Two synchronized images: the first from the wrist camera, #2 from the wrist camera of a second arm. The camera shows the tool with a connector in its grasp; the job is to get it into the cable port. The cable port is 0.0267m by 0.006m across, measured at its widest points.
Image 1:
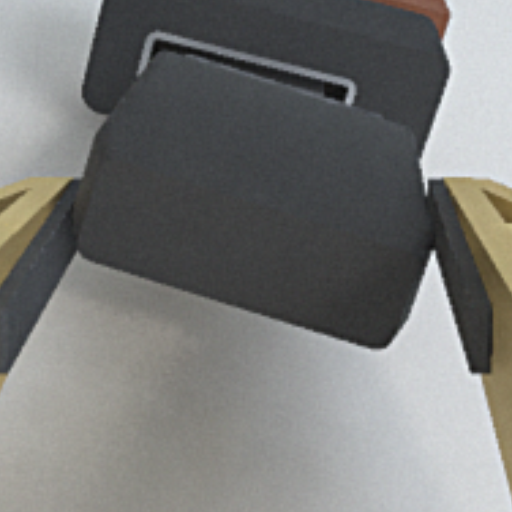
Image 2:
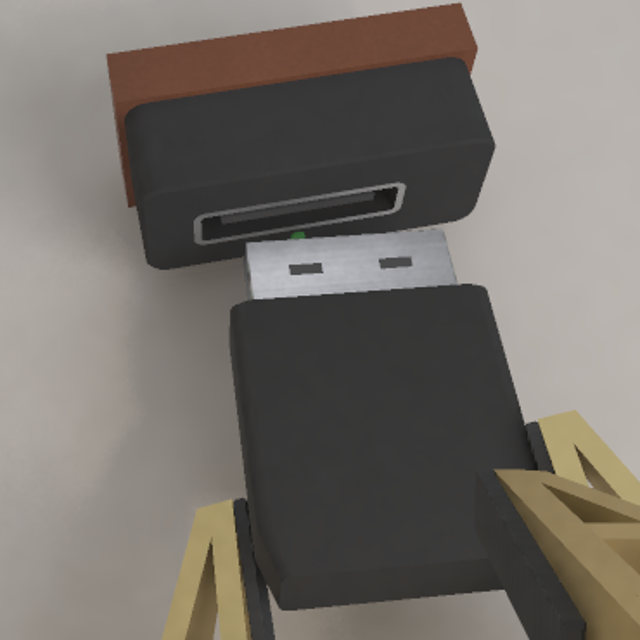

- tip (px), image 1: (279, 103)
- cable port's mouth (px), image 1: (247, 82)
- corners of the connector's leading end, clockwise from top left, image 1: (187, 52), (383, 115), (370, 154), (175, 92)
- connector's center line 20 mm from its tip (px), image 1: (268, 155)
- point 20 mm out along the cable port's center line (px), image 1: (240, 154)
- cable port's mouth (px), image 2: (299, 213)
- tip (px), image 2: (342, 247)
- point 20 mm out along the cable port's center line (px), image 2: (334, 348)
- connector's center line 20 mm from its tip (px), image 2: (368, 378)
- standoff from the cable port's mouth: 6.7 mm
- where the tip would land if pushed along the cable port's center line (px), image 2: (330, 203)
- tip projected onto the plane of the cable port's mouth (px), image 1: (280, 81)

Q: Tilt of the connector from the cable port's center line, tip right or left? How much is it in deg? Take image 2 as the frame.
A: 3° right

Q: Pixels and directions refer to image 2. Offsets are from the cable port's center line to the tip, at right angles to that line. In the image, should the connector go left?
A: Yes

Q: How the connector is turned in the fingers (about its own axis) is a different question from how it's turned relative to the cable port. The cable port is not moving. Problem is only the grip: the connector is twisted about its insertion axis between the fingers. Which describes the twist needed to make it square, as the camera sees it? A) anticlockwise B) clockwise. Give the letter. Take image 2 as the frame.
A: A

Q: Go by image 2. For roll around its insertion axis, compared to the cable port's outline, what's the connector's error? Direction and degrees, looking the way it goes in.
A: Clockwise 2°

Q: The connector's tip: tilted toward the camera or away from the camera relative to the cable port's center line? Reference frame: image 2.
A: away

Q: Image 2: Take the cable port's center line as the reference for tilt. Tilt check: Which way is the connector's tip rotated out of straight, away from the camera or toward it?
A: The tip is rotated 9° away from the camera.
